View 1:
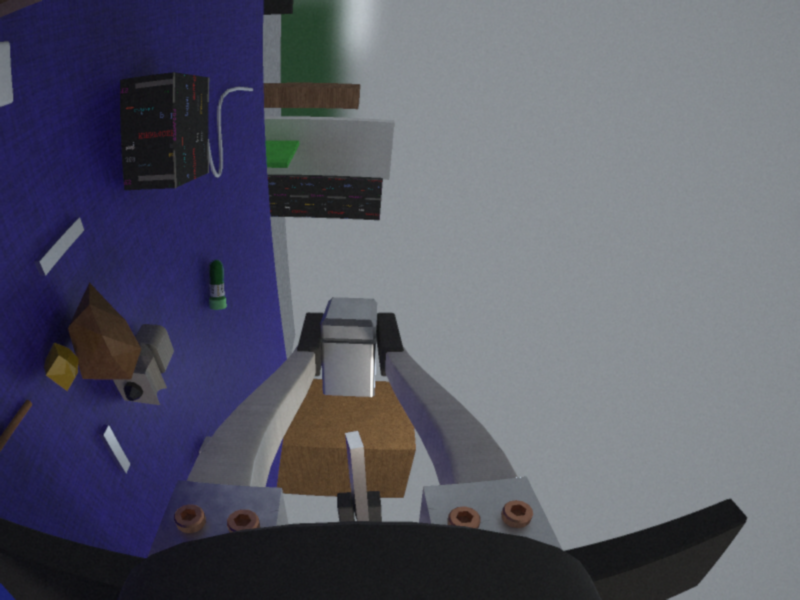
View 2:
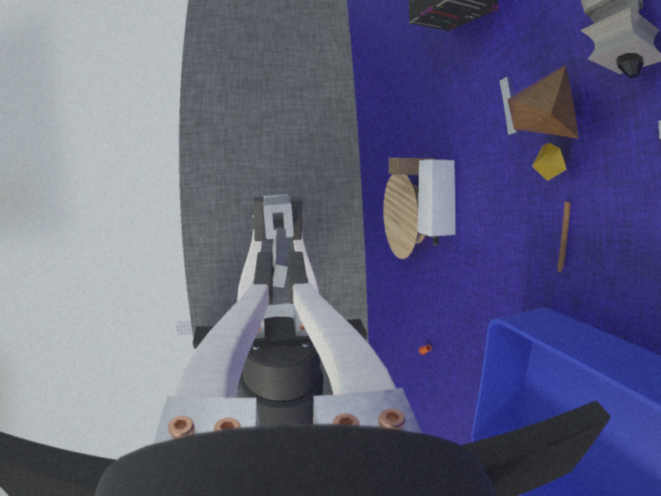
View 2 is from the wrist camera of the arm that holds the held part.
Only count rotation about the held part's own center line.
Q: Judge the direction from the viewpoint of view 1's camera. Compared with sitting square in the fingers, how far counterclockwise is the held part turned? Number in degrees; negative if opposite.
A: 12
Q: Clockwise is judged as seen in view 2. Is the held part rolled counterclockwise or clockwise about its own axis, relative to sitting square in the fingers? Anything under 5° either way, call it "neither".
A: Clockwise
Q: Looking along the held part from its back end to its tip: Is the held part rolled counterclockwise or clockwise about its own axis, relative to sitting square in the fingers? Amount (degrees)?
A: Clockwise, 12°
